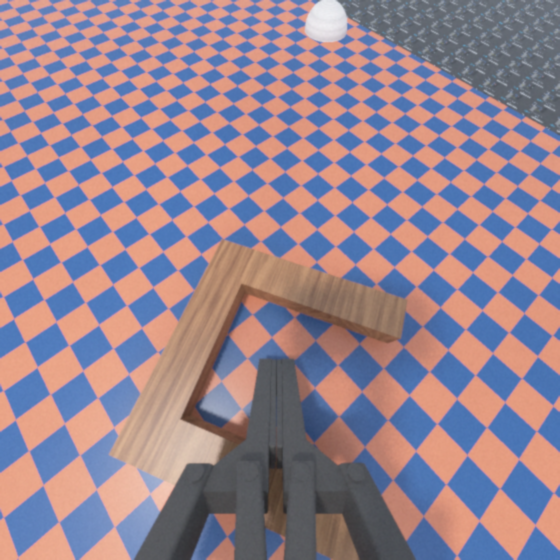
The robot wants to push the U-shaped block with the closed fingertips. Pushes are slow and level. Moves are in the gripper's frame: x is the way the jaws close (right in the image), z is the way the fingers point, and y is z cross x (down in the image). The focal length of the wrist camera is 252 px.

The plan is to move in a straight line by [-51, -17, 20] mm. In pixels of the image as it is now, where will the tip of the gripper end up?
[173, 313]

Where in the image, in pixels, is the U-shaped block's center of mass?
[256, 361]

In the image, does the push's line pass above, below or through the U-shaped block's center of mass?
Through it

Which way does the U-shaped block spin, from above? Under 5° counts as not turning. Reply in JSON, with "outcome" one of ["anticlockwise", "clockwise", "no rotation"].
{"outcome": "no rotation"}
